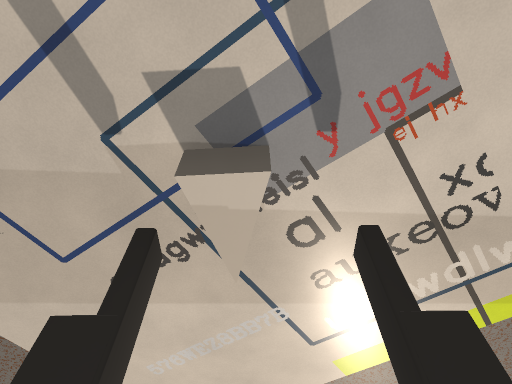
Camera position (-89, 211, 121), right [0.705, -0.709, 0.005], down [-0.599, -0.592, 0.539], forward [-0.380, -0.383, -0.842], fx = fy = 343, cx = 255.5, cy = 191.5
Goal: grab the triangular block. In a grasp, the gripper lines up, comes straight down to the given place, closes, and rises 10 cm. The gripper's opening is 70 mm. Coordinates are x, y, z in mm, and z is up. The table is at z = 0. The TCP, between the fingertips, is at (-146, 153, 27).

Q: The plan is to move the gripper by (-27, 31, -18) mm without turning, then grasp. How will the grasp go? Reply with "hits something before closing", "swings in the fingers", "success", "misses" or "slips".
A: hits something before closing

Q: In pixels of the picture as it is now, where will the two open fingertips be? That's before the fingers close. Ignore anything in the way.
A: (65, 209) and (241, 206)

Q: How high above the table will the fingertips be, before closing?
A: 9 mm

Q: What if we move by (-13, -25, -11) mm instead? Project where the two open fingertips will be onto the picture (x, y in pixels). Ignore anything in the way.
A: (195, 273) and (358, 271)

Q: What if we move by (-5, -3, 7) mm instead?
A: (155, 268) and (355, 265)

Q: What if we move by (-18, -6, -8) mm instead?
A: (150, 263) and (323, 261)
